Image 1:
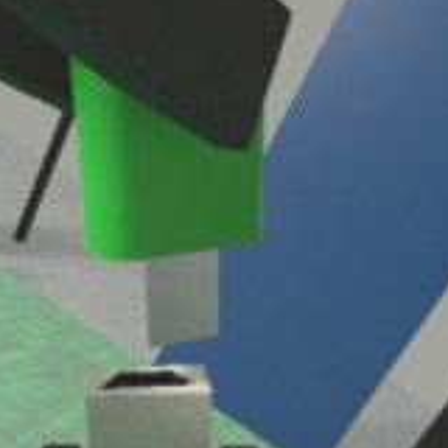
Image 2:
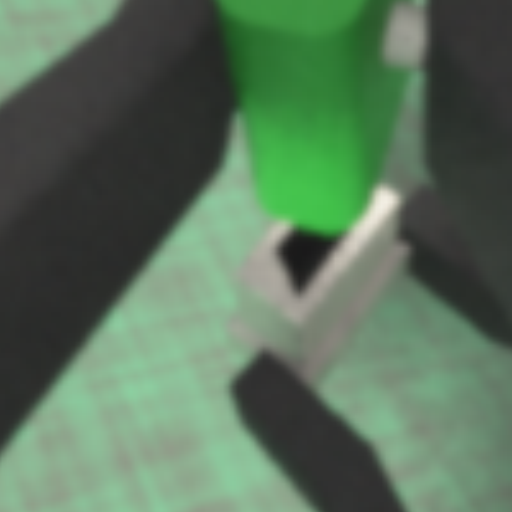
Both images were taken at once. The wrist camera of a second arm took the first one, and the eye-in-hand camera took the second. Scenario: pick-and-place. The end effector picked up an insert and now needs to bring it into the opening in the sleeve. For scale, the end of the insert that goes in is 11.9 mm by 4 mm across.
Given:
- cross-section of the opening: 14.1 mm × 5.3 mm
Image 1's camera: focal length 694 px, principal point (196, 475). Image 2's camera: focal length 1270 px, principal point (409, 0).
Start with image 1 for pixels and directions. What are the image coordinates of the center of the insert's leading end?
(178, 337)

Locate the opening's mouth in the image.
(147, 378)

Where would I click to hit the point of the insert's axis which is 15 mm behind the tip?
(175, 237)

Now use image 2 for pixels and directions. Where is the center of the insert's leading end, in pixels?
(342, 177)

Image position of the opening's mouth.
(317, 234)

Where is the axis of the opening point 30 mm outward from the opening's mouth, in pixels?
(313, 111)

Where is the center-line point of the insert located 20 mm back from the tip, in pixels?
(335, 92)

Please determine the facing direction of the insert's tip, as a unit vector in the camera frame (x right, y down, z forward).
[-0.01, 0.55, 0.84]

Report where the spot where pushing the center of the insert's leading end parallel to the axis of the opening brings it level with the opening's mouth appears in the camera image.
(341, 201)

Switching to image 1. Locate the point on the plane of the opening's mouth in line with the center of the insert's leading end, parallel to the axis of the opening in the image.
(178, 377)

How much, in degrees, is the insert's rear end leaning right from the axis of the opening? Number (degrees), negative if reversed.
-2

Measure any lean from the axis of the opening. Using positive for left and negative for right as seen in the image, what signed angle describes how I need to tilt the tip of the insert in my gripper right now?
2°

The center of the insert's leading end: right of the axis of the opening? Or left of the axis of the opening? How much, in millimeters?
Right, 5 mm

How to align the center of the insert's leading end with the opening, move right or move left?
Left

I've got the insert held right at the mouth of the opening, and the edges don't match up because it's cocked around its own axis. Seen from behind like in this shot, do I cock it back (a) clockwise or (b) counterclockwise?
a

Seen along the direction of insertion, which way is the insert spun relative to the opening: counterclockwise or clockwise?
It's spun counterclockwise.

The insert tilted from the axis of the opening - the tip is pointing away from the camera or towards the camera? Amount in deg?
Towards, 2 degrees

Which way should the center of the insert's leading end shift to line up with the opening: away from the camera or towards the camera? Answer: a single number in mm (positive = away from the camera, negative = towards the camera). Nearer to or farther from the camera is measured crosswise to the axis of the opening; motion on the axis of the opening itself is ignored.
0
